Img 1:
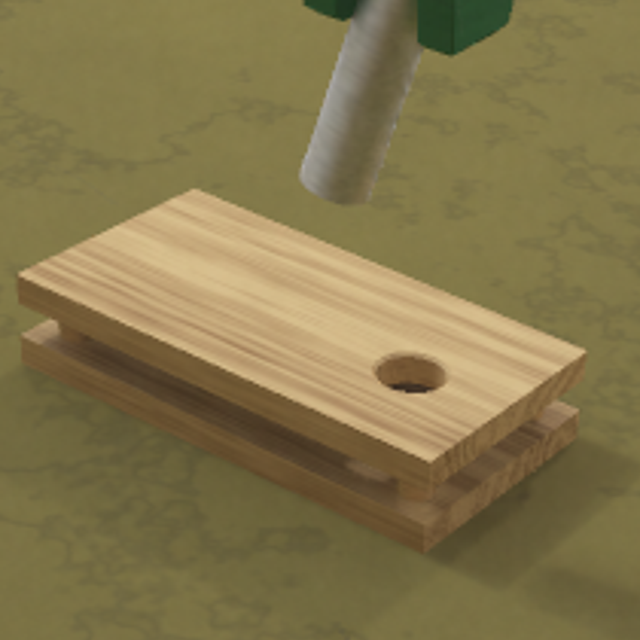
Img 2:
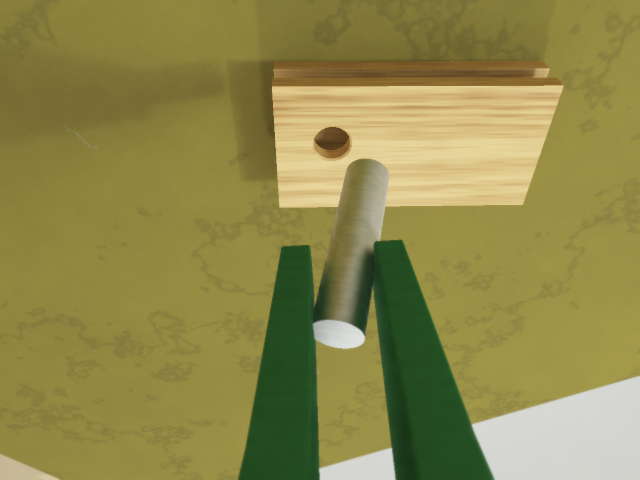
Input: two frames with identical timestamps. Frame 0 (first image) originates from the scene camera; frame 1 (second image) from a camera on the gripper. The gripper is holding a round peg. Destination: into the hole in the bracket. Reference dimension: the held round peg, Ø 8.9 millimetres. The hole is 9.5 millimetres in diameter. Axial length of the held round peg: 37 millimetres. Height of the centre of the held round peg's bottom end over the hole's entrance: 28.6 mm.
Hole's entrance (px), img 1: (411, 372)
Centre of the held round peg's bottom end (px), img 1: (334, 186)
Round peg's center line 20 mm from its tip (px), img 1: (386, 37)
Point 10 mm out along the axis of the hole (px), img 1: (416, 305)
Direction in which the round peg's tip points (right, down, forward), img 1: [-0.36, 0.76, 0.55]
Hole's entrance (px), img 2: (331, 144)
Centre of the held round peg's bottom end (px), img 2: (367, 174)
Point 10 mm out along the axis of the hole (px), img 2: (333, 166)
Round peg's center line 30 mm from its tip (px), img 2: (343, 298)
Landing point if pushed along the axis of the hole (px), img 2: (356, 106)
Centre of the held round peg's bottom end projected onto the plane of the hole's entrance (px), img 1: (327, 387)
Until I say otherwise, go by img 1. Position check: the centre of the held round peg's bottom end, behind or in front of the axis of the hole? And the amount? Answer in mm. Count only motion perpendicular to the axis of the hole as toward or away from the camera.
In front, 5 mm
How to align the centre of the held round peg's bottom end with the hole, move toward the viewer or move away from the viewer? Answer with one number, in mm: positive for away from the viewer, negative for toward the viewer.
5
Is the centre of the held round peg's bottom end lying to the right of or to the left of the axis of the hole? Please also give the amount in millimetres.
Left, 11 mm
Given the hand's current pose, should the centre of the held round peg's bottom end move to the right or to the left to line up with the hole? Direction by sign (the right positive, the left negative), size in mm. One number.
11
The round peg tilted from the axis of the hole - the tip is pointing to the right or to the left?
Left
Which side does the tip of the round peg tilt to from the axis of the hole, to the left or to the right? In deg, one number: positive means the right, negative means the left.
-15
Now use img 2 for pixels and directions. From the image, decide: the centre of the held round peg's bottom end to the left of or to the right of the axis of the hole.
Right
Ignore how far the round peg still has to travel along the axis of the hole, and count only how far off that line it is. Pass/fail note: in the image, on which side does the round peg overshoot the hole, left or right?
Right
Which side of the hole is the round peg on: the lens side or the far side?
the lens side
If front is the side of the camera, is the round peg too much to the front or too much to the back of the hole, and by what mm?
Too much to the front, 10 mm.
